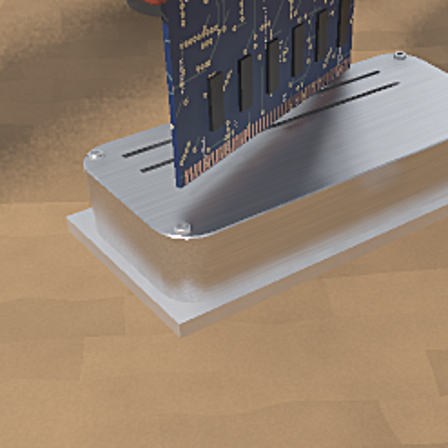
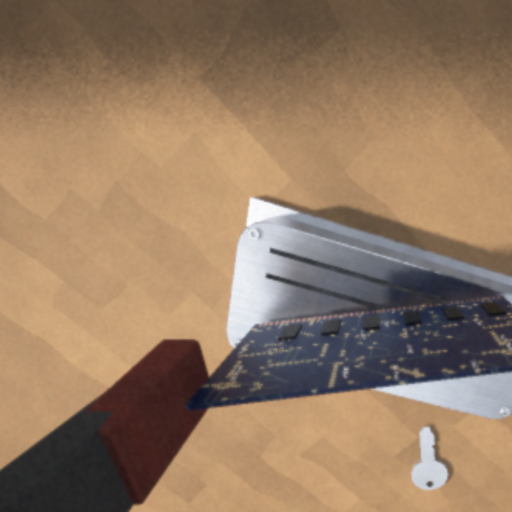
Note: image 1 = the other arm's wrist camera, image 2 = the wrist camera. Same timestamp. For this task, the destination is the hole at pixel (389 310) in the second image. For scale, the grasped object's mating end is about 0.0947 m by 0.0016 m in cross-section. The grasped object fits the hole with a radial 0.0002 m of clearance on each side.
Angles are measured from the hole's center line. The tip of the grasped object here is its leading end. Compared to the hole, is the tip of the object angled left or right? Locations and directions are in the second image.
Left.

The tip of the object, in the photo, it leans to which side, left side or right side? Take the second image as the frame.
left

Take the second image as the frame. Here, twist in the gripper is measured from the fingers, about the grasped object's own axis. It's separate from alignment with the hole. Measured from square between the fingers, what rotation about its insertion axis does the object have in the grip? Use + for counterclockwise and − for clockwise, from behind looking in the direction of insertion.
5°

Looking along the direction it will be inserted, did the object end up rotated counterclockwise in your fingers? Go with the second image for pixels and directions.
Yes

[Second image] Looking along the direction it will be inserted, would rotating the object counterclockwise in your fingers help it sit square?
No

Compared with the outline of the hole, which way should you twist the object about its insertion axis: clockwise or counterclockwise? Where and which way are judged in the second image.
Twist it clockwise.

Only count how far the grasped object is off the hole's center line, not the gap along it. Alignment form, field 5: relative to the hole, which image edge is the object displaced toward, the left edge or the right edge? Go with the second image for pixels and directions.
Left edge

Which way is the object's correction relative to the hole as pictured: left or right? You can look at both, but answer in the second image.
Right

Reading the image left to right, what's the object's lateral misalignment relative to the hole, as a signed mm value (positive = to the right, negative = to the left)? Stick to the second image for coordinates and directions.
-3.6 mm
